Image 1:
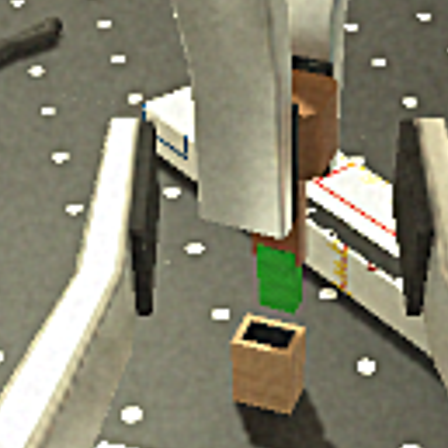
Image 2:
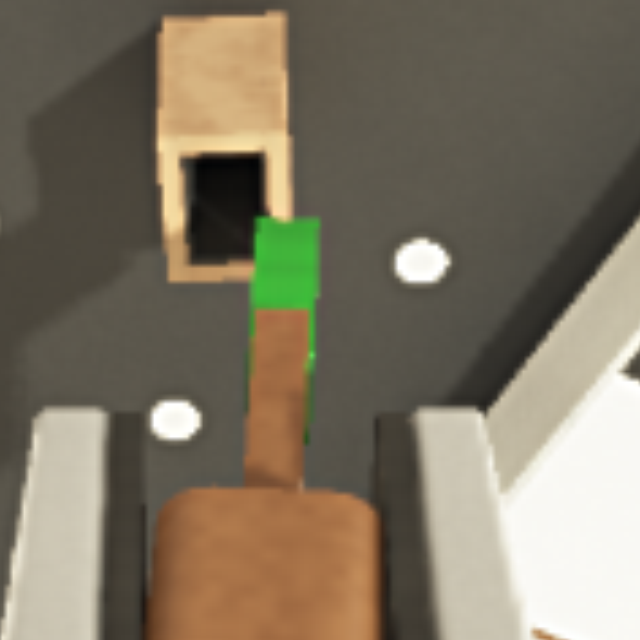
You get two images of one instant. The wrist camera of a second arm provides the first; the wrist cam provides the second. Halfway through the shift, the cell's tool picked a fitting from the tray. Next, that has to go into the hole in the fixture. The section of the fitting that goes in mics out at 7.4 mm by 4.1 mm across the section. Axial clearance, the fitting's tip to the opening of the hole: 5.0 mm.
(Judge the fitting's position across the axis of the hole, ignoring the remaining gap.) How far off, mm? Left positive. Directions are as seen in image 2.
-4.1 mm
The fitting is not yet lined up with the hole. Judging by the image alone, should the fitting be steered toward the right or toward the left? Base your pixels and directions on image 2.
Toward the left
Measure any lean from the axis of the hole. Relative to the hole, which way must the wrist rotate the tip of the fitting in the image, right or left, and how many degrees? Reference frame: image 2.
Left, 3 degrees
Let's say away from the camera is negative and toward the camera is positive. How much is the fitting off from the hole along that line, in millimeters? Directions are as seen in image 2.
-0.9 mm
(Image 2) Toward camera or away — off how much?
0.9 mm away from the camera.
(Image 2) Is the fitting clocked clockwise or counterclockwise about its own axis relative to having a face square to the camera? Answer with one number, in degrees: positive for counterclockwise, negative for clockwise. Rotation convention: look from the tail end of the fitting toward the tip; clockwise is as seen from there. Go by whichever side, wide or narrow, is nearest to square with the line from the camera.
1
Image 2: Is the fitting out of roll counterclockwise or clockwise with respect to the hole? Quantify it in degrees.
4° clockwise
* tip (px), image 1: (280, 303)
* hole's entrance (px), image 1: (268, 334)
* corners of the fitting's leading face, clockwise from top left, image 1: (267, 291), (302, 301), (294, 314), (258, 305)
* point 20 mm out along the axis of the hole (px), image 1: (268, 251)
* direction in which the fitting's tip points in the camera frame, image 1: [0.04, 0.80, 0.60]
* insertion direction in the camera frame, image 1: [0.02, 0.82, 0.57]
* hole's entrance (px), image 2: (226, 209)
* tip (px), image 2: (286, 261)
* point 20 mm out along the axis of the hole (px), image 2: (225, 388)
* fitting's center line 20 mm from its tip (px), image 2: (276, 448)
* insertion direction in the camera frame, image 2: [0.02, -0.67, 0.74]
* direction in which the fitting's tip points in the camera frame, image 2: [0.06, -0.67, 0.74]
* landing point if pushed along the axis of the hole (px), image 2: (285, 219)
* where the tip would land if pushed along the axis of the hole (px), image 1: (280, 323)
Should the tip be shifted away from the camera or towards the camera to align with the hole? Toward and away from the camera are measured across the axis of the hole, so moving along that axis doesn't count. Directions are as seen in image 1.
towards
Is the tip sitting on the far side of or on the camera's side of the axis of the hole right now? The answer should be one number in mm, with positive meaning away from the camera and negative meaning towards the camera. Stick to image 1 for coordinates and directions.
3.4
